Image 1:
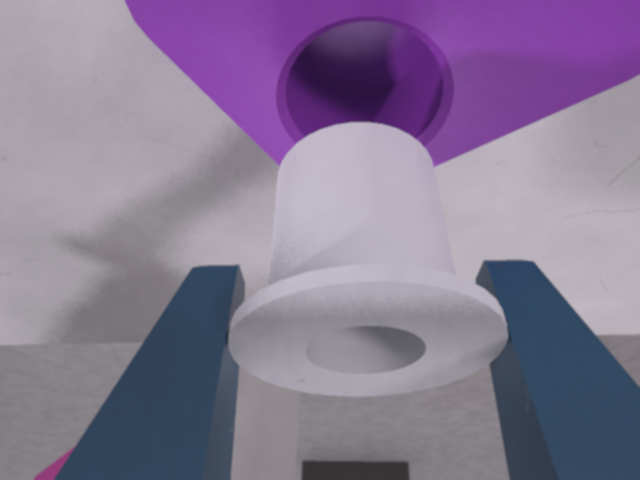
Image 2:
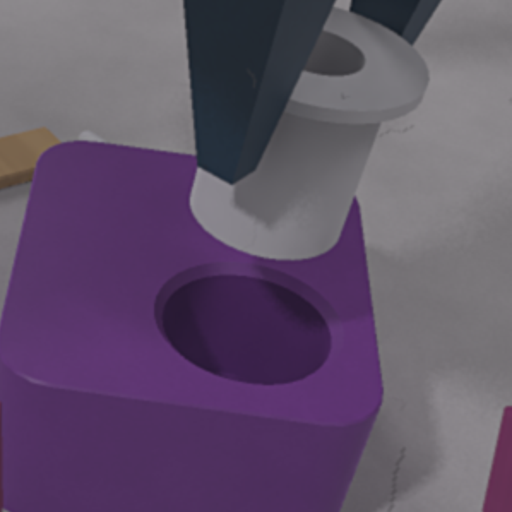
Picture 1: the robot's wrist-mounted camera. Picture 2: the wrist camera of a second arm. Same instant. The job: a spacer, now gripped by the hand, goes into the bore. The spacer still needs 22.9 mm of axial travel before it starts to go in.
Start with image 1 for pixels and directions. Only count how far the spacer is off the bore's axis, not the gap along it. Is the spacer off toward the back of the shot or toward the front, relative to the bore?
Toward the front
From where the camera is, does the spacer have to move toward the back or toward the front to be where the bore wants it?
back
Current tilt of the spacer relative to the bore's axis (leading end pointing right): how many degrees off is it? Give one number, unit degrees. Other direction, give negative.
-1.8
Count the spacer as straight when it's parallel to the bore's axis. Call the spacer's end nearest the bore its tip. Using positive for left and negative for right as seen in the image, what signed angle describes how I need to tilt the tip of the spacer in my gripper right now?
-1.8°
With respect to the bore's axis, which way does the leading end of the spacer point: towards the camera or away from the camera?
towards
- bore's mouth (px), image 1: (363, 103)
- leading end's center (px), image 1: (355, 184)
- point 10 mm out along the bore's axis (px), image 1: (364, 137)
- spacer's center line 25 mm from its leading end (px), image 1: (363, 327)
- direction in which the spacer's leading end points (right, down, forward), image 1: [0.00, -0.80, 0.59]
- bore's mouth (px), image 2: (248, 319)
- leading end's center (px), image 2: (265, 213)
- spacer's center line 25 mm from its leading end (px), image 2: (309, 71)
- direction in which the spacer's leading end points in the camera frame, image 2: [-0.13, 0.70, 0.70]
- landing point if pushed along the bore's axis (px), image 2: (237, 322)
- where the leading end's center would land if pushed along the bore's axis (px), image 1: (353, 99)
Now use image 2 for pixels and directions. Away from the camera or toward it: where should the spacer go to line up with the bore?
Away from it
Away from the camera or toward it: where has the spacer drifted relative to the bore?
Toward it
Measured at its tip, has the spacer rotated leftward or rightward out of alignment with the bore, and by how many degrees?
Leftward, 2.6°
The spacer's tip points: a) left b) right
a
